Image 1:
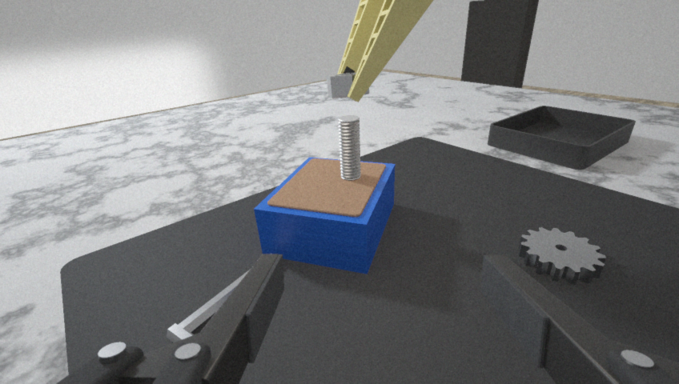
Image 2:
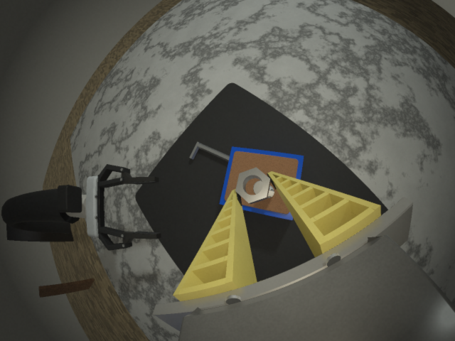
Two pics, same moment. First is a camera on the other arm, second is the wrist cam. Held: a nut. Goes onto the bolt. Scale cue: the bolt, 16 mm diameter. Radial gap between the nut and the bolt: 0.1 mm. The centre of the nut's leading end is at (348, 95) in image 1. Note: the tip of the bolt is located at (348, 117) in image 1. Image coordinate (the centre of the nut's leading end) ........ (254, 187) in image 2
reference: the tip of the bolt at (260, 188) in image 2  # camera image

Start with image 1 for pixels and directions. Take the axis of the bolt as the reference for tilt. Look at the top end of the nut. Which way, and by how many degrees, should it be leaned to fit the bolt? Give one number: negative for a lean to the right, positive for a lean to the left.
-2.3°
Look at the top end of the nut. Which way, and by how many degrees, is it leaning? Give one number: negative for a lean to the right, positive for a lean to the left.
+2.3°
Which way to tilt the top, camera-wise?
Toward the camera.
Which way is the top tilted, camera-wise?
Away from the camera.
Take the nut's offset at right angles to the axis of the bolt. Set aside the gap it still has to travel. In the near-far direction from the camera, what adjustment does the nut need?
Move it farther from the camera.
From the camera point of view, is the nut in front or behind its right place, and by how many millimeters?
In front, 2.5 mm
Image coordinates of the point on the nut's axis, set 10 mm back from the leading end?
(347, 79)
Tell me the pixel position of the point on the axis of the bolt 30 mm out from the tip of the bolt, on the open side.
(347, 74)
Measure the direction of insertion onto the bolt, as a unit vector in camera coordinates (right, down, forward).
[0.05, 0.88, 0.46]
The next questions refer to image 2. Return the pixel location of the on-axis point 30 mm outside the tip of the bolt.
(253, 184)
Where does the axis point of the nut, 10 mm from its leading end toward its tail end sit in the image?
(253, 185)
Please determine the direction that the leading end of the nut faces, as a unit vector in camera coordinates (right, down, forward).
[0.27, 0.24, 0.93]
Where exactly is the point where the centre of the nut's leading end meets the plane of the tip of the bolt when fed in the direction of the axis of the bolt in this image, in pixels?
(258, 189)
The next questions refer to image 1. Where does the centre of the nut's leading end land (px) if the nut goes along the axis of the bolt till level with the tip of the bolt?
(349, 118)
